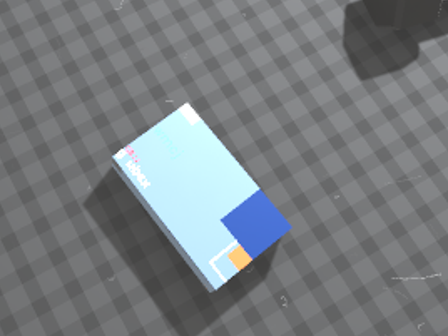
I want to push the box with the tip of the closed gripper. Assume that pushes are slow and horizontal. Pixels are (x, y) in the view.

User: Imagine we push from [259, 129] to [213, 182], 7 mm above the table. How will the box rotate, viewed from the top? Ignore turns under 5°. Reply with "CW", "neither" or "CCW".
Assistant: neither
